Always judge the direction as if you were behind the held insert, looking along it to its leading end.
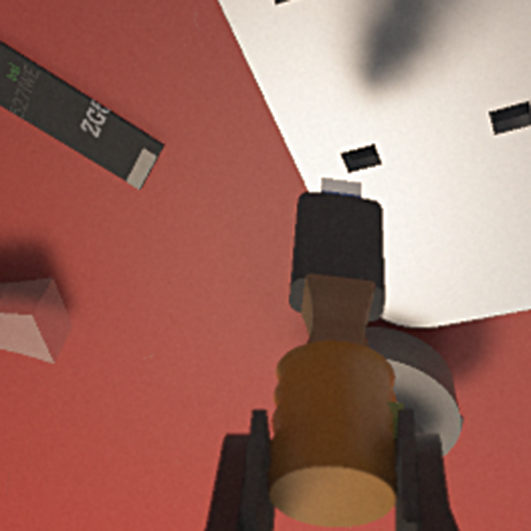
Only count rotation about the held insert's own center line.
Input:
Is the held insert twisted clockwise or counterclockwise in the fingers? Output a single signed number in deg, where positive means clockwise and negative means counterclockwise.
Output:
8.6
